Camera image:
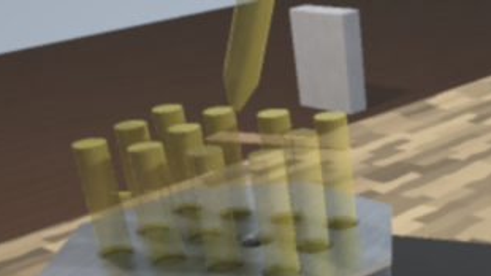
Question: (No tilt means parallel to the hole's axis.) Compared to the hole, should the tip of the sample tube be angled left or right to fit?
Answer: Right.
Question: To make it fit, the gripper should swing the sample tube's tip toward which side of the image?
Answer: Right
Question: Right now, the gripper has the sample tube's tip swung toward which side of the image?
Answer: Left
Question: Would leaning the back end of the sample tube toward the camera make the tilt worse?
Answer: No
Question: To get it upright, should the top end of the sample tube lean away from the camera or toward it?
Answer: toward
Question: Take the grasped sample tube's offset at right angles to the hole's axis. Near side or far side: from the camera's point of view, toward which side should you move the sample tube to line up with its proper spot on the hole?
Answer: Far side
